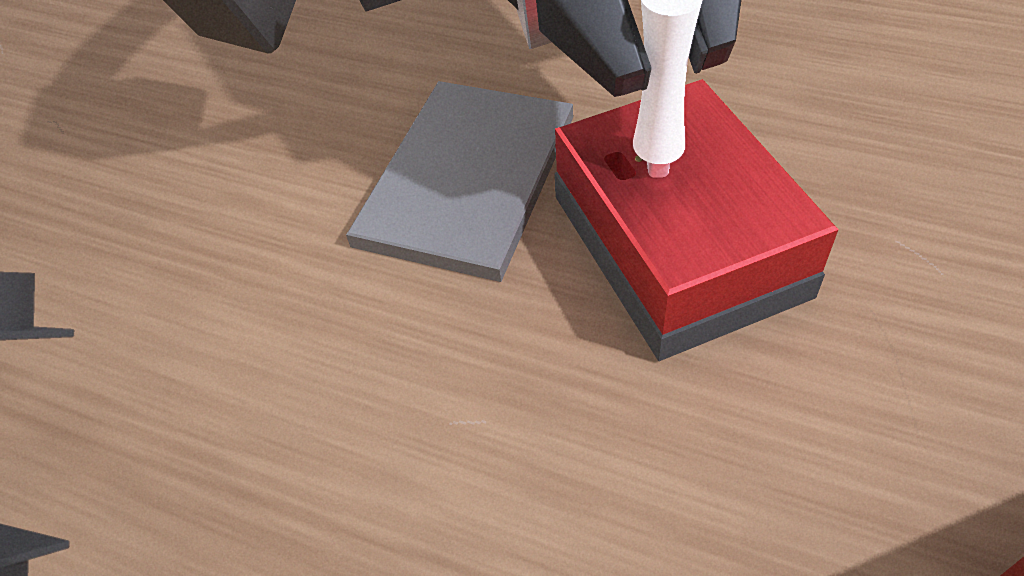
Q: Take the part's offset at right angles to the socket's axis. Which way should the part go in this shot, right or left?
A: It should go left.

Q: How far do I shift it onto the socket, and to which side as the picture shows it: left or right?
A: 9.4 mm to the left

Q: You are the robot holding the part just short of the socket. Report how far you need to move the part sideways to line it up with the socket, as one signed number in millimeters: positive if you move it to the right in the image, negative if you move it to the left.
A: -9.4 mm

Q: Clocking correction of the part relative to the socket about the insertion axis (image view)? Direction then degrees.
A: CCW 23 deg

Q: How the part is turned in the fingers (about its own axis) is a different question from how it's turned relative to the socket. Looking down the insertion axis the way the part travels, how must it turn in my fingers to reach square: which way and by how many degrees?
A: Counterclockwise, 13 degrees

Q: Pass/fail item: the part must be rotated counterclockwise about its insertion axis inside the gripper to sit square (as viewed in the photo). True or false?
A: True

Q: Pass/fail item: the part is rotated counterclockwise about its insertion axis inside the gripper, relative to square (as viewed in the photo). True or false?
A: False
